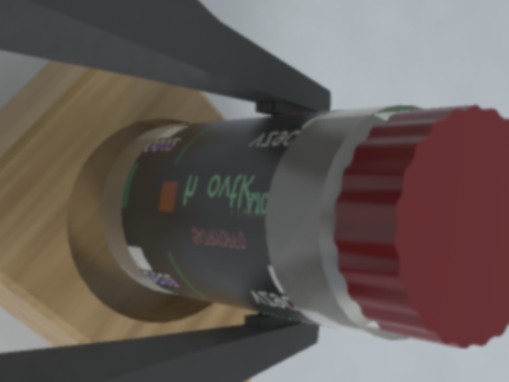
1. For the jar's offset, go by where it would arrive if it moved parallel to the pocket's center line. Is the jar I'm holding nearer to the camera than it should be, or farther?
It's farther than it should be.

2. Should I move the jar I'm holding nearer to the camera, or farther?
I should move it nearer.

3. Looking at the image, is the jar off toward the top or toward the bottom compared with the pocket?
It's off toward the top of the image.

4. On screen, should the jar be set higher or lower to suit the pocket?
lower

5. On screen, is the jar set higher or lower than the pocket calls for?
higher
